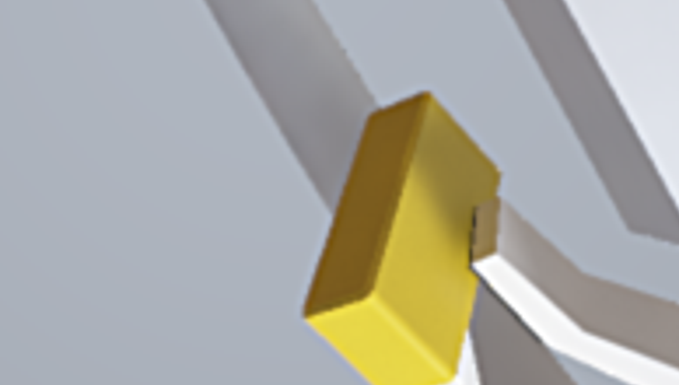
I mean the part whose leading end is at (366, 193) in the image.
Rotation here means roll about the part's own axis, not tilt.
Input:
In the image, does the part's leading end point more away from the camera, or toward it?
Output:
toward
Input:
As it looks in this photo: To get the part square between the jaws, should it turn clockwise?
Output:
no
